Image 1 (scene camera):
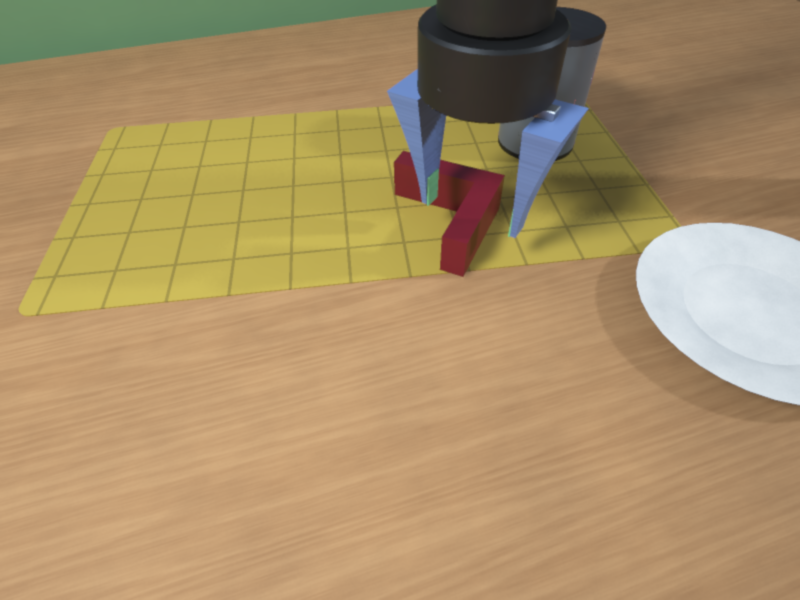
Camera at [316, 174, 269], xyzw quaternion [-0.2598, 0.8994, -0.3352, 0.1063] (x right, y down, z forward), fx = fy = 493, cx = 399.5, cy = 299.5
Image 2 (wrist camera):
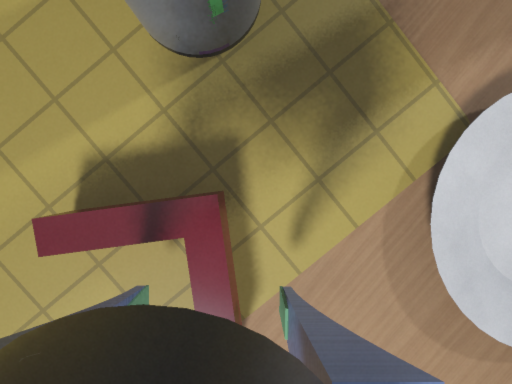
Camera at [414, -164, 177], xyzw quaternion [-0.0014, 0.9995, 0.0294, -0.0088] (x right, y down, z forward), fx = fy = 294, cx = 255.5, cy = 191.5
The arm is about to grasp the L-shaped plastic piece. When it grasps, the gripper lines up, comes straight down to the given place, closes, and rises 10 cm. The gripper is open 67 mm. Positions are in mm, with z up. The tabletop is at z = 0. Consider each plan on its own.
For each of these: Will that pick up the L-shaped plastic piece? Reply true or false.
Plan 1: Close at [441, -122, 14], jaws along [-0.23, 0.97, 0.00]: false
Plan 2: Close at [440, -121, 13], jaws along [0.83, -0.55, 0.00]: false
